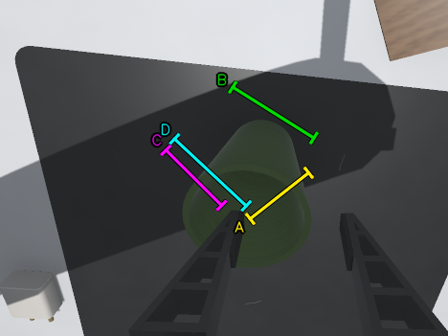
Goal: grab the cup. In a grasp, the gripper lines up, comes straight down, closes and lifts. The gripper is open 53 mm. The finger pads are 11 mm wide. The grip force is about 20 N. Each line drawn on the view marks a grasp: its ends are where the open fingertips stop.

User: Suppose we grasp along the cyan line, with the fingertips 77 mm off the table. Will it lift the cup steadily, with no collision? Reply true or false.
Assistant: true
